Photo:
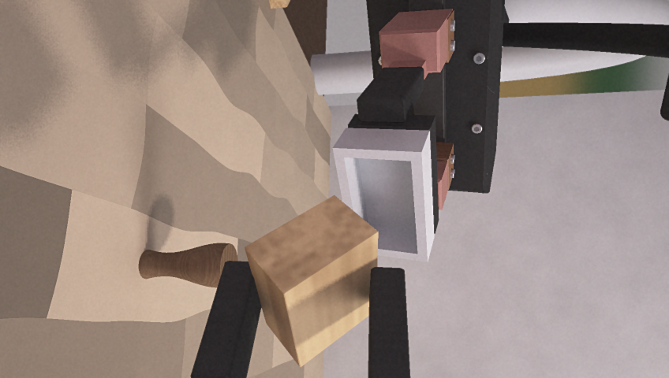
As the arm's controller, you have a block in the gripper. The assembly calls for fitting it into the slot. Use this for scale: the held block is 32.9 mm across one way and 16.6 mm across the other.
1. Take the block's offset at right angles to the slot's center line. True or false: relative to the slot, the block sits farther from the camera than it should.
False
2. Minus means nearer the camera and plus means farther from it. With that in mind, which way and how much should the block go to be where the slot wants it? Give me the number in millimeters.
+4.3 mm
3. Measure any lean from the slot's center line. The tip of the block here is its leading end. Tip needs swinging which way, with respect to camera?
Away from the camera.
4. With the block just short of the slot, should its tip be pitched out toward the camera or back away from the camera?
Back away from the camera
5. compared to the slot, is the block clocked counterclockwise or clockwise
clockwise
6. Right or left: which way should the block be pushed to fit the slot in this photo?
It should be pushed to the right.
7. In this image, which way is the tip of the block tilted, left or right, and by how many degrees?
Right, 30 degrees
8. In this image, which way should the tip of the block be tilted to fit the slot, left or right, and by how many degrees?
Left, 30 degrees
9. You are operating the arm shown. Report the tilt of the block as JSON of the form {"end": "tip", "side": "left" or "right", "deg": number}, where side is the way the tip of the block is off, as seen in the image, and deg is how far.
{"end": "tip", "side": "right", "deg": 30}
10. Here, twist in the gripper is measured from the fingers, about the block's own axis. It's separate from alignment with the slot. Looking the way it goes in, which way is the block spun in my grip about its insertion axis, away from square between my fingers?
Counterclockwise
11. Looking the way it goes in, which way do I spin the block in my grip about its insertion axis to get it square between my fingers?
Clockwise
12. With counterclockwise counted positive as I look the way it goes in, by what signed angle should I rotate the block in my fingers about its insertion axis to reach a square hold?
-3°
